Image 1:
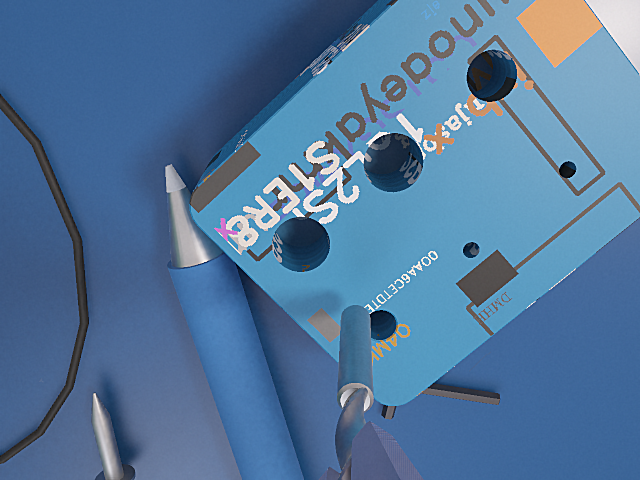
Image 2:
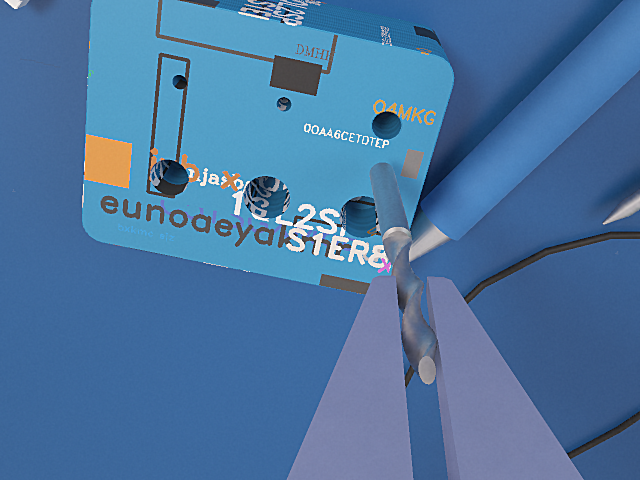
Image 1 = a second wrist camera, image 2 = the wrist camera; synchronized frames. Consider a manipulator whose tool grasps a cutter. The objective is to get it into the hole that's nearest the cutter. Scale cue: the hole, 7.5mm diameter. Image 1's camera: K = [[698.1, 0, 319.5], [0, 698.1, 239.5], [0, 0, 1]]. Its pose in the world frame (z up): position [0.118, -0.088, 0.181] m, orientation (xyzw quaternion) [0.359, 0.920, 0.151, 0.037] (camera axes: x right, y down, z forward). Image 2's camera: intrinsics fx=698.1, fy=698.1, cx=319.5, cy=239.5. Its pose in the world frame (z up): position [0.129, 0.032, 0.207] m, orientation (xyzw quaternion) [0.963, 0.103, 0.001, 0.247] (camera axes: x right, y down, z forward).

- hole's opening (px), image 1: (380, 325)
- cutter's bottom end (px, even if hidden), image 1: (355, 317)
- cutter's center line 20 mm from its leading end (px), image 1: (355, 364)
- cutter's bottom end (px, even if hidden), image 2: (381, 172)
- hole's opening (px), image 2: (386, 126)
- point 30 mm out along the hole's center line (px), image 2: (391, 172)
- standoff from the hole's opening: 9 mm
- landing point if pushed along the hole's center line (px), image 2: (380, 159)
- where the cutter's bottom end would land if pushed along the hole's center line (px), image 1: (352, 300)
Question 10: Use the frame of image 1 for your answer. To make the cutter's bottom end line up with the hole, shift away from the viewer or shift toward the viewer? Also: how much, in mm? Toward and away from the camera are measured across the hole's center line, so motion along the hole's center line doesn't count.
away, 8 mm
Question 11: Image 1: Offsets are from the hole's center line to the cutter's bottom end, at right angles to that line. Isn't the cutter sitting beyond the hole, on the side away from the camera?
No
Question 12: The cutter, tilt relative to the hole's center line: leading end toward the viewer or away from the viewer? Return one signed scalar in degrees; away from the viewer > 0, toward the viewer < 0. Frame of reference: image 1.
0
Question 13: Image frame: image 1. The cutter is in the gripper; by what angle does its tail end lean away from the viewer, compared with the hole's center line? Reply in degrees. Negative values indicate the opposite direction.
0
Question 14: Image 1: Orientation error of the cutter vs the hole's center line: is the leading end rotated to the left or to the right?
right
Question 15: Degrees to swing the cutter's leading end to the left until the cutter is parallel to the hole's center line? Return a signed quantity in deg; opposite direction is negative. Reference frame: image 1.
+5
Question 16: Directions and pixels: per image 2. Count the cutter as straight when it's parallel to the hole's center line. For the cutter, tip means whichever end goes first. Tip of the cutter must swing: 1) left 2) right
2
